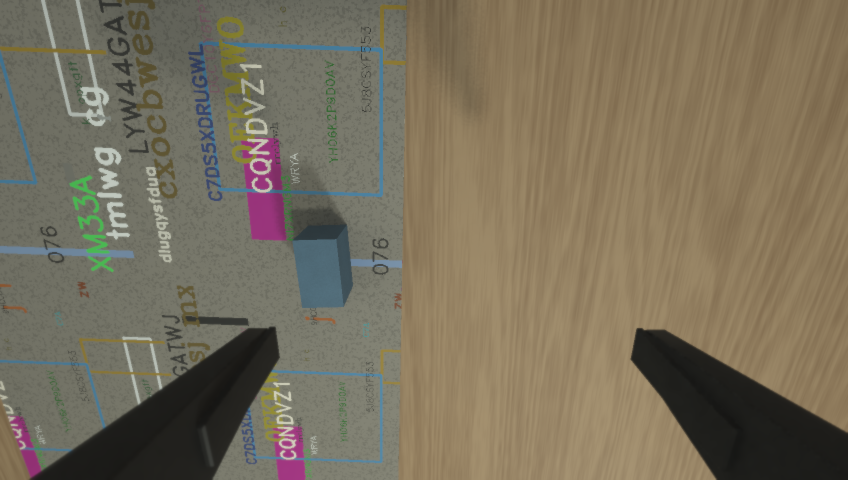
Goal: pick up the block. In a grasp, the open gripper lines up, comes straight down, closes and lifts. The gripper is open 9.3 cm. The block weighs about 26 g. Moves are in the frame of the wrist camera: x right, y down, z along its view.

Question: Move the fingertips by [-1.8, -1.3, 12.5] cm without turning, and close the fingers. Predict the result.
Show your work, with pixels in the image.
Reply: Open fingertips: [327, 263] and [486, 263]
Their height above the table: 1.8 cm
Way in: a finger hits the block at [320, 262].
Answer: A finger hits the block on the way in.
